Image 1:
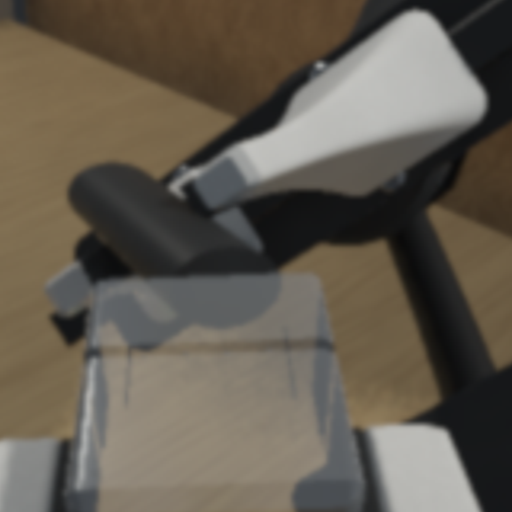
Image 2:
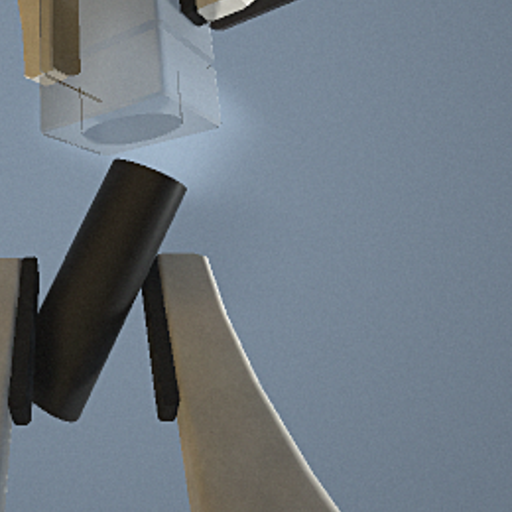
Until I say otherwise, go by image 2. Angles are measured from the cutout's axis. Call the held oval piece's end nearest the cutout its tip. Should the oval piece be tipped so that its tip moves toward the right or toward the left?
Its tip should move toward the left.
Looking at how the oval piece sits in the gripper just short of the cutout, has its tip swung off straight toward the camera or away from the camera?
Its tip has swung 5° toward the camera.
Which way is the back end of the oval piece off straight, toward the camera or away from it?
Away from the camera, by 5°.
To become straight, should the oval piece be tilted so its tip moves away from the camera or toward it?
It should be tilted so its tip moves away from the camera.
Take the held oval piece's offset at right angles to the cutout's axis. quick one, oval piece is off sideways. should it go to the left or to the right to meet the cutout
to the left
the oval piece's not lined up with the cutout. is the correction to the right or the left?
to the left
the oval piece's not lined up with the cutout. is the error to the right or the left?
to the right
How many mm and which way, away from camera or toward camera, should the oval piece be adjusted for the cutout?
1 mm away from the camera.
